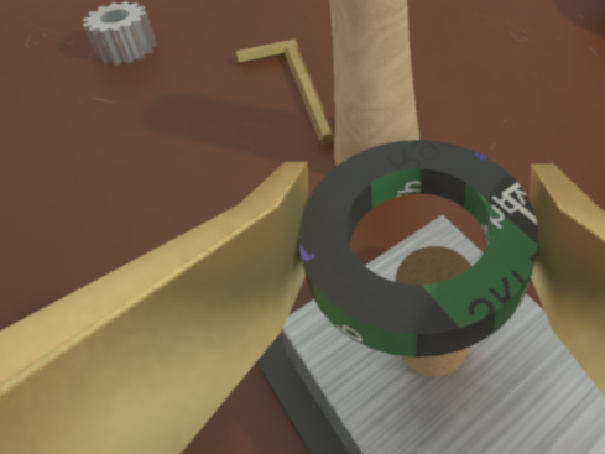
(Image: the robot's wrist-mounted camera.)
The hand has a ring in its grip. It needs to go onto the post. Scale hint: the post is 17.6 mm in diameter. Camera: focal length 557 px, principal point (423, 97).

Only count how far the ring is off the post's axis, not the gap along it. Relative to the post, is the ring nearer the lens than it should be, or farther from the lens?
Nearer

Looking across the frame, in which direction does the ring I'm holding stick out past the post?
To the left.
